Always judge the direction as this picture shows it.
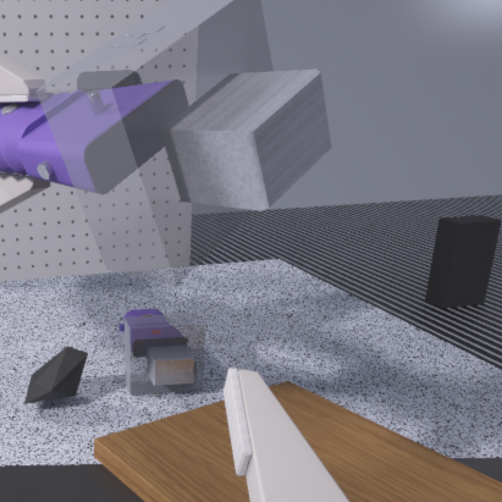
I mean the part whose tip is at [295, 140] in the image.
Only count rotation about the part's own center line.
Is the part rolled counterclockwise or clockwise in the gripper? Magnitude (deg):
counterclockwise, 24 deg
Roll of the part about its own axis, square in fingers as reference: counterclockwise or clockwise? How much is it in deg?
counterclockwise, 24 deg
